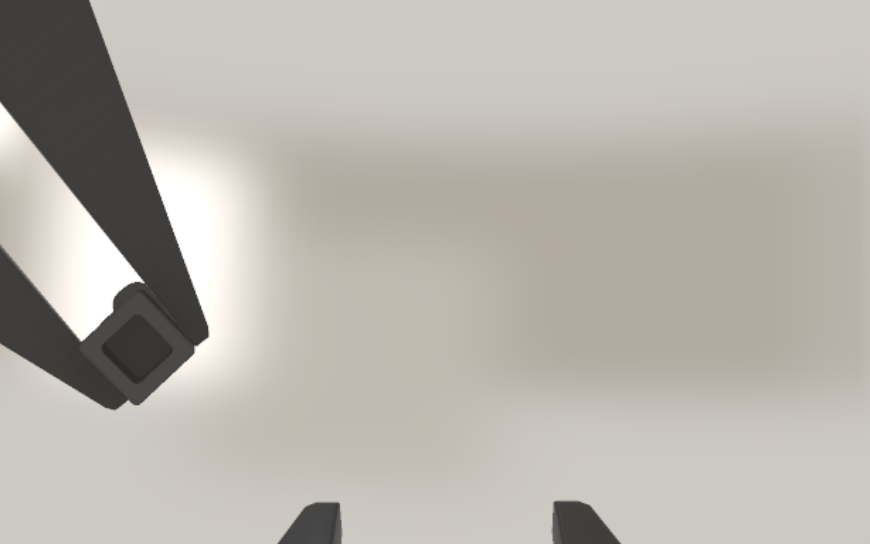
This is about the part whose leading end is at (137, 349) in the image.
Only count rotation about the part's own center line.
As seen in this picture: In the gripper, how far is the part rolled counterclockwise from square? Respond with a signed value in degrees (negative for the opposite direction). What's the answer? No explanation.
5
